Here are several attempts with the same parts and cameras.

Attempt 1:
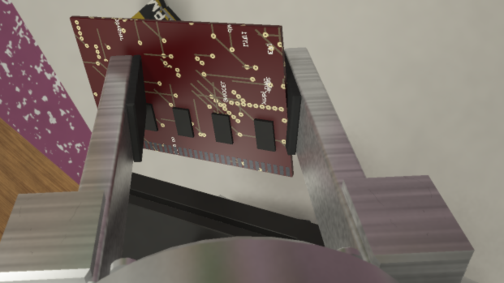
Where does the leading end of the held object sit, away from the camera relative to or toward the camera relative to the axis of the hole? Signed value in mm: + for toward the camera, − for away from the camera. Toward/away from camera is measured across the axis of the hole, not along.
4.5
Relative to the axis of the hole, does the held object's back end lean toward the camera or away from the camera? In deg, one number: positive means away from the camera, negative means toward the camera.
3
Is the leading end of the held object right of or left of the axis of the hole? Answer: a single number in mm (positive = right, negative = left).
-2.5
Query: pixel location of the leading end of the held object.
(191, 156)
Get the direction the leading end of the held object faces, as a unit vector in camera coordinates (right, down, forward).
[0.16, 0.86, 0.48]

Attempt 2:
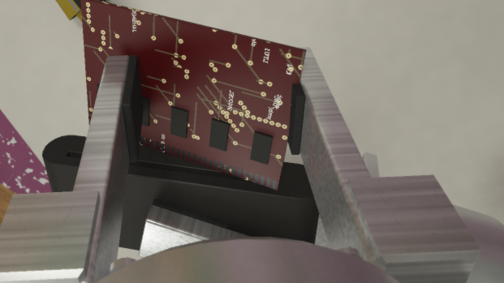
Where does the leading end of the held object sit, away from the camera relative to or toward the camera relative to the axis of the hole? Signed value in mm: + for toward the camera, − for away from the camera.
-0.9
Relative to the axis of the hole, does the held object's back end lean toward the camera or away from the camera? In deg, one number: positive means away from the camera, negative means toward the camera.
1
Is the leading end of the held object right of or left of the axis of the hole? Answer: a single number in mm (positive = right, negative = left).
5.5
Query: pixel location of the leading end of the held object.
(178, 155)
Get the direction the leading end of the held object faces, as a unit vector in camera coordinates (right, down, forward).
[-0.06, 0.85, 0.52]
